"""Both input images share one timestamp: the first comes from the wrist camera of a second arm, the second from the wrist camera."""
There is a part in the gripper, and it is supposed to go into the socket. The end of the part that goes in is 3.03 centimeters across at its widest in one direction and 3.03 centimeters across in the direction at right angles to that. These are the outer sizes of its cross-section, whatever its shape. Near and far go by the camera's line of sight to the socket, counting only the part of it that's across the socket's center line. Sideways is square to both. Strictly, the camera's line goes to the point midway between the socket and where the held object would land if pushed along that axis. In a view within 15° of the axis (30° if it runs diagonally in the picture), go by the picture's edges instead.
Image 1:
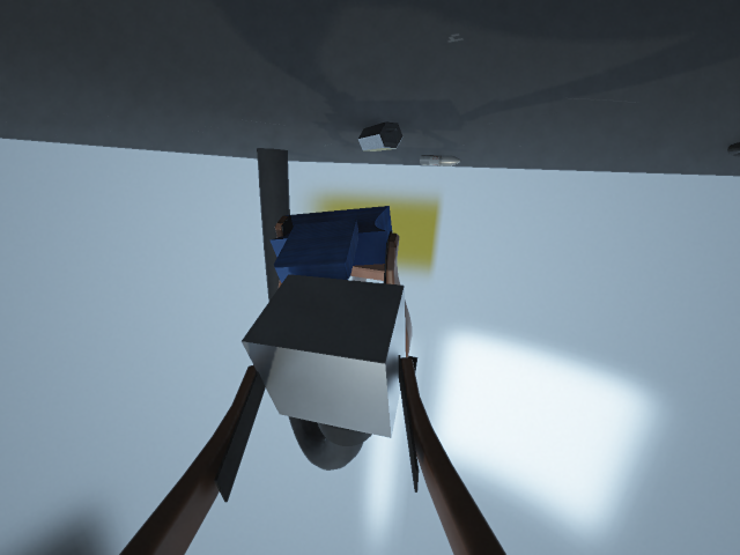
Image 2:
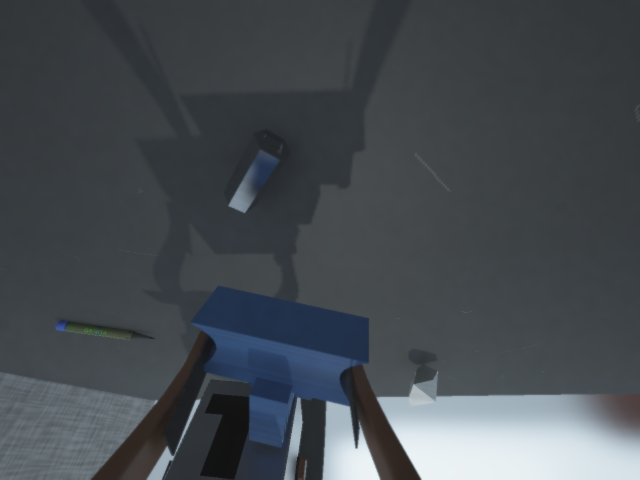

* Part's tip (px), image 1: (318, 292)
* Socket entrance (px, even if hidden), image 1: (357, 320)
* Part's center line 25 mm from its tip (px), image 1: (329, 257)
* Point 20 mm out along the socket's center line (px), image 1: (368, 289)
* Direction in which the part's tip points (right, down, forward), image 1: [-0.09, 0.64, -0.76]
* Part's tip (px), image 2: (276, 406)
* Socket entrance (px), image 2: (232, 432)
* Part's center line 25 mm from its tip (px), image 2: (279, 372)
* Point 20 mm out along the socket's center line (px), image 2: (222, 406)
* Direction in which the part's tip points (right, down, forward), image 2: [-0.14, 0.86, 0.50]
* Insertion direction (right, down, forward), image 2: [0.01, 0.86, 0.51]
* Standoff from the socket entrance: 4.1 mm
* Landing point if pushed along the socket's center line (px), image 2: (277, 411)
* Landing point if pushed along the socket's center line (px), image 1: (314, 299)
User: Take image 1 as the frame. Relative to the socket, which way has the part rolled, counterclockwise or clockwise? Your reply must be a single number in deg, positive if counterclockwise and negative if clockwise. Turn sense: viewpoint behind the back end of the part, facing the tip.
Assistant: -4
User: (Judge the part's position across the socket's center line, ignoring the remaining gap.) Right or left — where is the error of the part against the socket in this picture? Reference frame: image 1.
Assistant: Left
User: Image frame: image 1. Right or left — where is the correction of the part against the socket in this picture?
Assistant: Right
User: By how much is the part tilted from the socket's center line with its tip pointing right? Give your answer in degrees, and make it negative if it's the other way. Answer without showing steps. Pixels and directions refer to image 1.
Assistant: 8
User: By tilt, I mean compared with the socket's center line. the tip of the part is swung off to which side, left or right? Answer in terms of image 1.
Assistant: right
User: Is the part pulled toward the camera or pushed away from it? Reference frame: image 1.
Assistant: pulled
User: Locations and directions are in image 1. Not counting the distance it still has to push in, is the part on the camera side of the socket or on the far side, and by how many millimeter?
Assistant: On the camera side, 1.4 mm.
